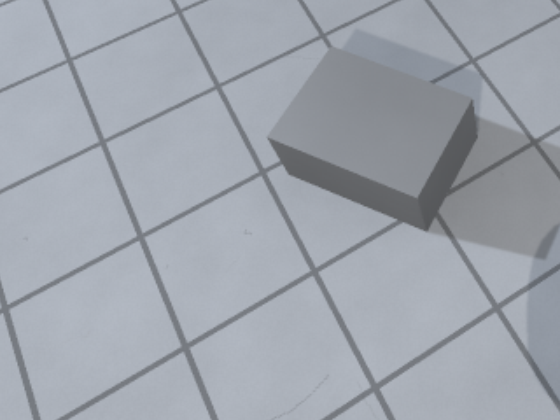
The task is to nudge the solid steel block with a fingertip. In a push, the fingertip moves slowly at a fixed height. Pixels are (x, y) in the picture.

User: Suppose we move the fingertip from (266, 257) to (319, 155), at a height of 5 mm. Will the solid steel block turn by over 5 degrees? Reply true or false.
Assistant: true

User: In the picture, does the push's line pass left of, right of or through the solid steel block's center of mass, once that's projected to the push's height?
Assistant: Left of it

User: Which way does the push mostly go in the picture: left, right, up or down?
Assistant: up
